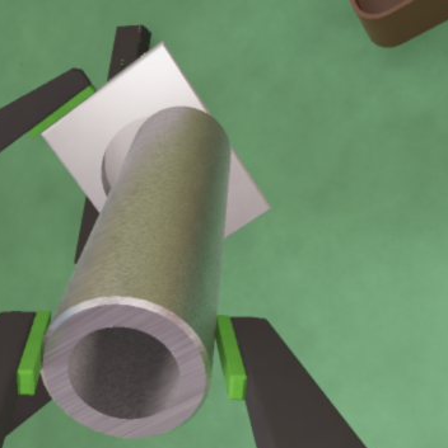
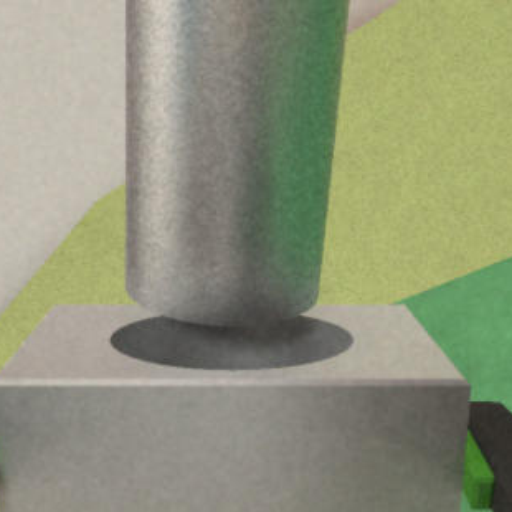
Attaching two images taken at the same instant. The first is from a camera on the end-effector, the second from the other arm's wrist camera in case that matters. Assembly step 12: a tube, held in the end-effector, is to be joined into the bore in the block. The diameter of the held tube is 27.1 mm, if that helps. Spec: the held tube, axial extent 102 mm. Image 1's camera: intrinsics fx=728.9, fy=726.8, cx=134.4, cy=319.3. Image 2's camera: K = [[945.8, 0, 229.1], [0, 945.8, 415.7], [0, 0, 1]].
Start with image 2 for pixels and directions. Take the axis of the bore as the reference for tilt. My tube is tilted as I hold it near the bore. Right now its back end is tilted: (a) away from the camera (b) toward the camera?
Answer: b

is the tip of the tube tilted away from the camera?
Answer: yes

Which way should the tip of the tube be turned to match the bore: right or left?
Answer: Right

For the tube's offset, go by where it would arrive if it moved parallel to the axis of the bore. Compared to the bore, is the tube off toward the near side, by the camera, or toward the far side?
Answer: Toward the far side, 9 mm.

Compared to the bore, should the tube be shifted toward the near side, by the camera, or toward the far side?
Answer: Toward the near side, 9 mm.

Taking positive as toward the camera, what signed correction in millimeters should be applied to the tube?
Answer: +9 mm

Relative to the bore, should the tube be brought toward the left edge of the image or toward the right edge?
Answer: It should be brought toward the right edge.

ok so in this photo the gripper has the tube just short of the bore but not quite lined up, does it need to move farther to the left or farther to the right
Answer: farther to the right

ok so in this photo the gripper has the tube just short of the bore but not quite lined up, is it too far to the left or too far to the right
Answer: too far to the left
